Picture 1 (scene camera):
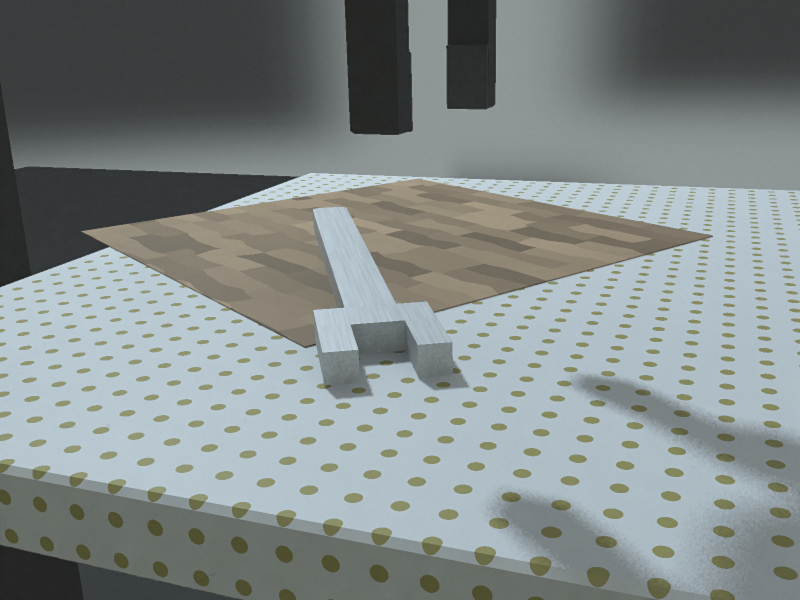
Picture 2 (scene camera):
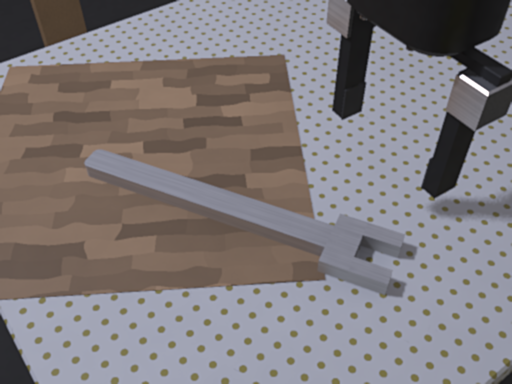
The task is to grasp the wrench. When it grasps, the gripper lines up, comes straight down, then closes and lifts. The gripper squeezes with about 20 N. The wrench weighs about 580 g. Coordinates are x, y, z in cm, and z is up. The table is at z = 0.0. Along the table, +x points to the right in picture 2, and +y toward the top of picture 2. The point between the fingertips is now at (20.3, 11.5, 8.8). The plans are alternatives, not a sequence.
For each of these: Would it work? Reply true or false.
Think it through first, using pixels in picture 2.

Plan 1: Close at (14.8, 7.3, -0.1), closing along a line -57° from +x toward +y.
Open fingertips: (267, 250) and (328, 324)
Their height above the table: -0.1 cm
Way in: a finger hits the wrench at (272, 229).
Answer: false

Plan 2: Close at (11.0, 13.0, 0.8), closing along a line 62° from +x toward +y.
Open fingertips: (217, 247) and (265, 182)
Their height above the table: 0.8 cm
Way in: clear.
The fingers overlap it by 0.4 cm from their tips.
Width at the pads: 2.1 cm
Once gripped, the pads press on it head-on.
Weight: about 580 g
Center of mass: (245, 213), 0.1 cm horizontally from the middle of where it's gripped
The pads can hold that.
Answer: true

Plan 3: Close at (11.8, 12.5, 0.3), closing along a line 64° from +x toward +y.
Open fingertips: (231, 259) and (273, 191)
Their height above the table: 0.3 cm
Way in: clear.
The fingers overlap it by 1.0 cm from their tips.
Width at the pads: 2.0 cm
Once gripped, the pads press on it head-on.
Weight: about 580 g
Center of mass: (245, 213), 0.9 cm horizontally from the middle of where it's gripped
The pads can hold that.
Answer: true
